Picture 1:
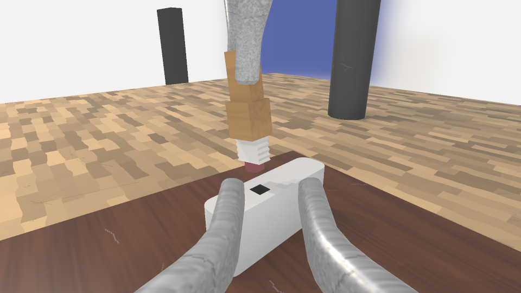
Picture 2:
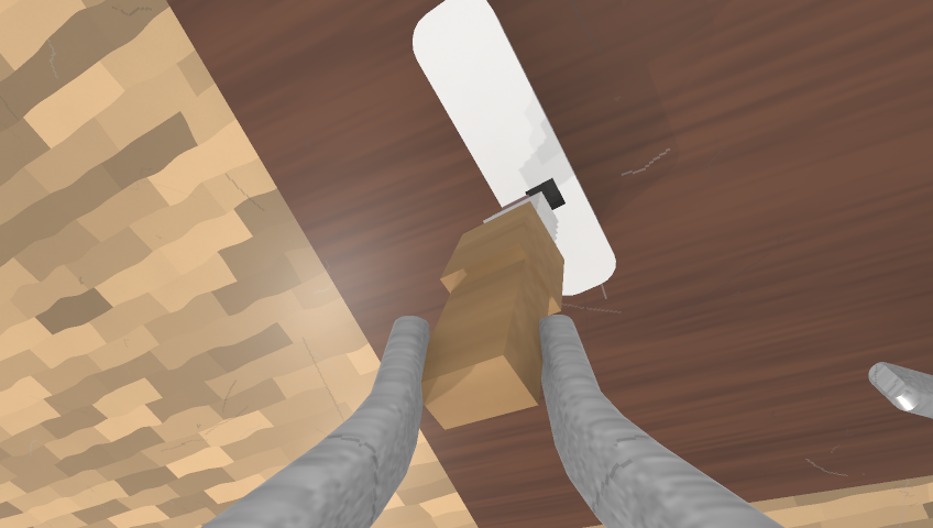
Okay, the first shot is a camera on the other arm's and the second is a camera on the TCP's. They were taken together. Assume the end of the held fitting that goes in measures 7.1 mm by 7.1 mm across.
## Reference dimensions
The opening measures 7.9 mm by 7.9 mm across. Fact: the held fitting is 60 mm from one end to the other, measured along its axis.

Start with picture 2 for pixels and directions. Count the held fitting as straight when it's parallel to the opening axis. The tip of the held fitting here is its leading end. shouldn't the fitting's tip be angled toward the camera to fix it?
no

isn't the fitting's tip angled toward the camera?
yes

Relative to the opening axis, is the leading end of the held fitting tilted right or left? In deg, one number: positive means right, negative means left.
+7

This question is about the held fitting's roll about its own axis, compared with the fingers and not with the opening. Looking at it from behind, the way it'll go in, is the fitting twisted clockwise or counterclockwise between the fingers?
counterclockwise

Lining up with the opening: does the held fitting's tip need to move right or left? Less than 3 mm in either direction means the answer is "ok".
Right

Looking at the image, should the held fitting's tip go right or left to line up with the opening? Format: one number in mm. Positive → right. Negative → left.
+6.0
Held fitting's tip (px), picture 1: (255, 169)
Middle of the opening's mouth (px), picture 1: (260, 189)
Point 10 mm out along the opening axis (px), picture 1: (259, 172)
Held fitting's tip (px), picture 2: (522, 211)
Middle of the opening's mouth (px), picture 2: (545, 197)
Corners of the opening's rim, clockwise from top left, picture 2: (524, 192), (552, 177), (565, 203), (538, 217)
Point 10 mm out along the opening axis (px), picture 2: (547, 210)
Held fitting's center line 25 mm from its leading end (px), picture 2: (508, 262)
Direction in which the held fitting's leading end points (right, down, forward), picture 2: [0.22, -0.50, 0.84]
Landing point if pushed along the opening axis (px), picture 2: (522, 201)
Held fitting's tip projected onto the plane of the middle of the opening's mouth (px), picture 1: (255, 184)

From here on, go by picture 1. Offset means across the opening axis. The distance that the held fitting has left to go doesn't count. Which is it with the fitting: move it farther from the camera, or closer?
Move it closer to the camera, 5.5 mm.
